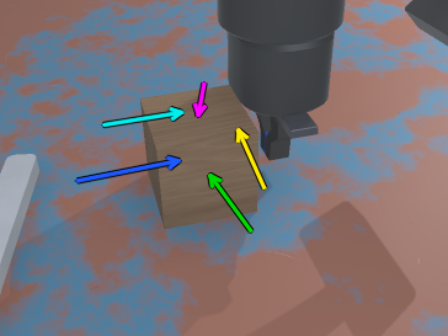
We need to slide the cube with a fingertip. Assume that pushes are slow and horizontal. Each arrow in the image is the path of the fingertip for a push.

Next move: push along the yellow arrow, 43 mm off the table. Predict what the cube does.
It slides, and turns counterclockwise by about 40° (seen from above).

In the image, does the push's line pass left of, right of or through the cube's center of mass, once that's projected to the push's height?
Right of it

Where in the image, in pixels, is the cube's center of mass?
[198, 154]

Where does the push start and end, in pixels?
From [264, 188] to [238, 130]
